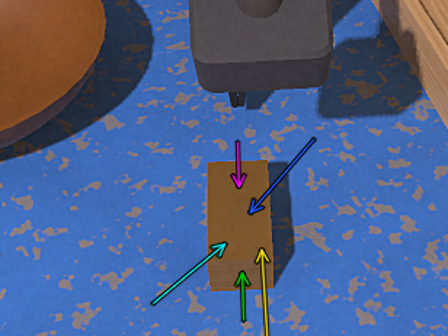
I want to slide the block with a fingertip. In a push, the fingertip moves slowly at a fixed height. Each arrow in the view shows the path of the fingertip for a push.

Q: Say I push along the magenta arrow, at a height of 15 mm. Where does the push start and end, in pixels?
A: From [237, 141] to [238, 186]

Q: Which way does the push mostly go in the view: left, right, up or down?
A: down

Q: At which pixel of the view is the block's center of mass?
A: [239, 223]

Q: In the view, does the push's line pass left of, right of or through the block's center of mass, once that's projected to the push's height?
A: Through it

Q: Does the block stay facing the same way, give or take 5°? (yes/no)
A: yes
